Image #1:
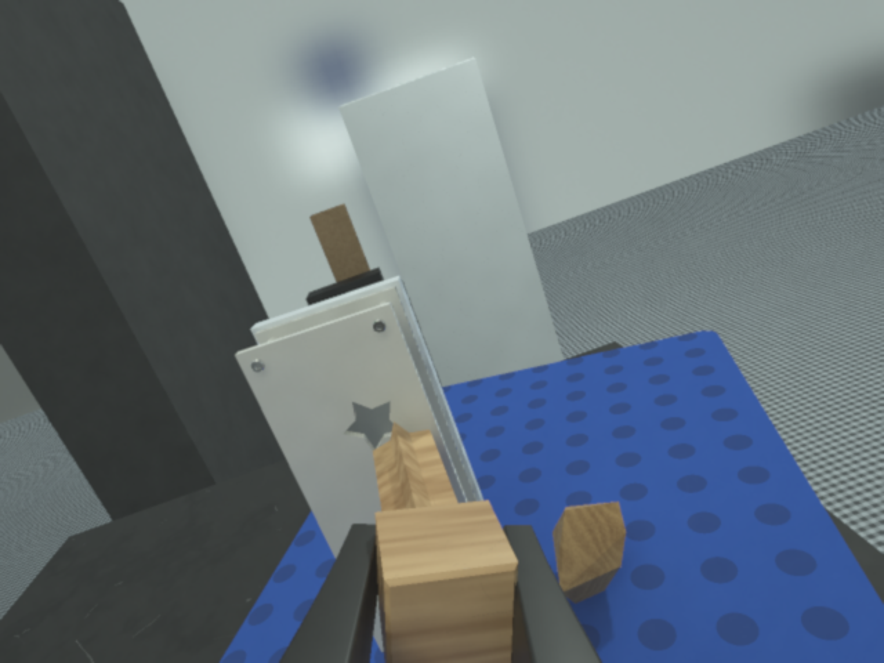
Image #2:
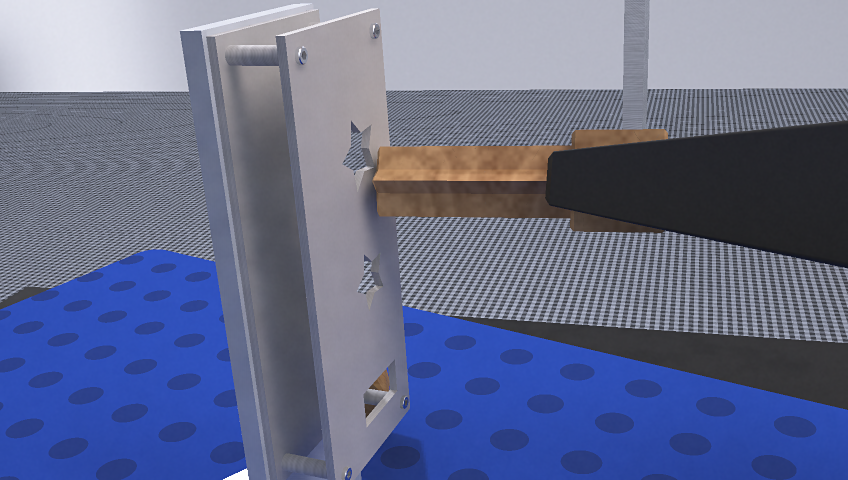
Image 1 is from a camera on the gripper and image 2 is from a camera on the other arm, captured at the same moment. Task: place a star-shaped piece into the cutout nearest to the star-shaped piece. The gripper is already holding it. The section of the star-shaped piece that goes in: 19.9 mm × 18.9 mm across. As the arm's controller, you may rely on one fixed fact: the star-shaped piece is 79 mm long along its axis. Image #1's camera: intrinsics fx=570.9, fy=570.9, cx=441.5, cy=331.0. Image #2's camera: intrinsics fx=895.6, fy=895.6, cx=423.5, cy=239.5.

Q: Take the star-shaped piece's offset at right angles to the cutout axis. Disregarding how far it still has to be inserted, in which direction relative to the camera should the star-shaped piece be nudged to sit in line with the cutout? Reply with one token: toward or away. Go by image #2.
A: toward

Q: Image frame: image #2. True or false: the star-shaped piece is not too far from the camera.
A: False

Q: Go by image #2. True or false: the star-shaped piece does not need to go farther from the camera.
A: True

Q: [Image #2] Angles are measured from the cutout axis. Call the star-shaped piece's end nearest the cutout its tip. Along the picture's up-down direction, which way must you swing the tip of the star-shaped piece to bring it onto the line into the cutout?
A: Upward

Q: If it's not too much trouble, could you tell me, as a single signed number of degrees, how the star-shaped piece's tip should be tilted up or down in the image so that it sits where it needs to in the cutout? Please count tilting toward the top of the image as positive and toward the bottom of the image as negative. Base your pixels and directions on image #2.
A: +3°

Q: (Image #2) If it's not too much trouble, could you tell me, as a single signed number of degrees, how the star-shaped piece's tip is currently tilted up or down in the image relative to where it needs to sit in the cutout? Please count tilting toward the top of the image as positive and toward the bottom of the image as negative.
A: -3°

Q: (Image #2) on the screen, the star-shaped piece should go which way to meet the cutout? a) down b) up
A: b

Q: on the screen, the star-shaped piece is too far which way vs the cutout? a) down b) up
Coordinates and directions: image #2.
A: a

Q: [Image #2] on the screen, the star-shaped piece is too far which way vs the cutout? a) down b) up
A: a

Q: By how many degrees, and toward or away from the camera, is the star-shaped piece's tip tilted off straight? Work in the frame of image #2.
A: 11 degrees, toward the camera.
